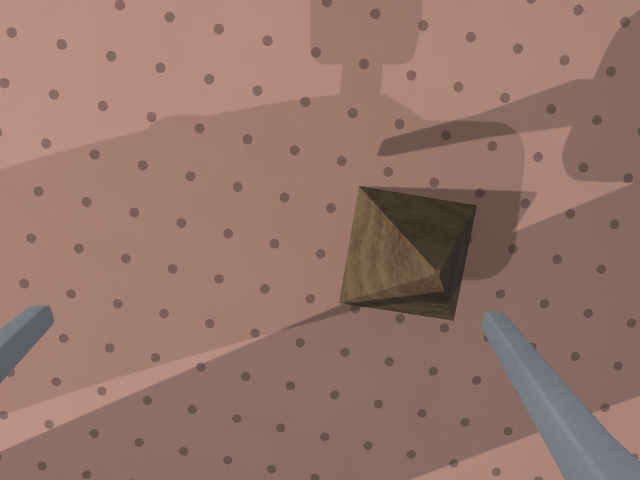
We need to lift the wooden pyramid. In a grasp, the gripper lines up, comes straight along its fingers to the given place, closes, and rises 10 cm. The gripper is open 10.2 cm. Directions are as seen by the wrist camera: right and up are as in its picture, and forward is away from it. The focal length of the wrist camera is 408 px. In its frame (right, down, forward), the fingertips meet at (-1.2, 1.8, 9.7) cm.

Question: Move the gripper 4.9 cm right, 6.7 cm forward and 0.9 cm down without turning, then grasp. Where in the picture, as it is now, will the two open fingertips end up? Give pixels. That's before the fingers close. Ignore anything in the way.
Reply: (284, 305) and (537, 308)

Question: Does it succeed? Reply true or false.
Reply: false
